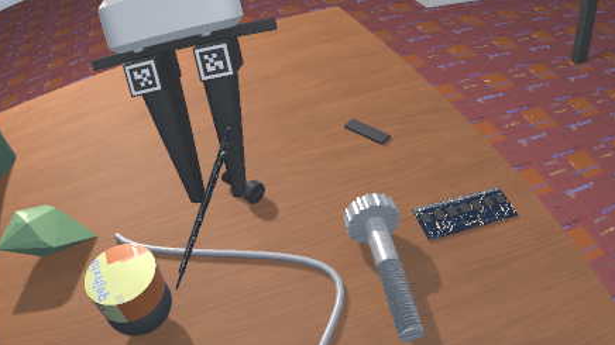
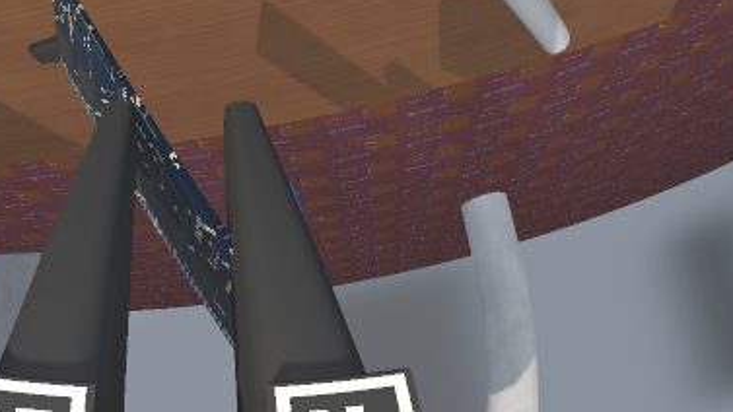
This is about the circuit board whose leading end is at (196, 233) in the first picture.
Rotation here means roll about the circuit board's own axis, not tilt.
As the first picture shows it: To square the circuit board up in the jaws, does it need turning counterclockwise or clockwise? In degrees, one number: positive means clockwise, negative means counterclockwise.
-29.8

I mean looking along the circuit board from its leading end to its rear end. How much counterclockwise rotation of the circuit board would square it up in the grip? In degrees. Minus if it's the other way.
+29.8

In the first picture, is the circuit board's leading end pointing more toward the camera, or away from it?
Toward

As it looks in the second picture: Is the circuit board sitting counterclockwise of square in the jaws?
Yes
